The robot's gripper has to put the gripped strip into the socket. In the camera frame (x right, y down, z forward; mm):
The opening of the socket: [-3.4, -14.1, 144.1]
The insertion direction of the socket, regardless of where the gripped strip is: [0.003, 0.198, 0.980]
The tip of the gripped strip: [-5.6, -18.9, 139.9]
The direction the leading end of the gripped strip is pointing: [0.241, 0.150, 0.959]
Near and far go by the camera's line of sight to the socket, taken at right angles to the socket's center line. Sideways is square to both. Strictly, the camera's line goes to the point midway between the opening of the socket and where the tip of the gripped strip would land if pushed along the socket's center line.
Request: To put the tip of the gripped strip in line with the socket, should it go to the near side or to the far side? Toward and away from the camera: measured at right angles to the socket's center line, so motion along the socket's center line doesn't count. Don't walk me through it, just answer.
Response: Near side

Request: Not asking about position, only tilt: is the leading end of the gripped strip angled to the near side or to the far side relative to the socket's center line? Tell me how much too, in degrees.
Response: 1° to the far side

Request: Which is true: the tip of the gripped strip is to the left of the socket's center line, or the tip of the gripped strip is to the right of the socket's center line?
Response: Left

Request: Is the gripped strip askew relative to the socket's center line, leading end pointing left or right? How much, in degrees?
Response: 14° right
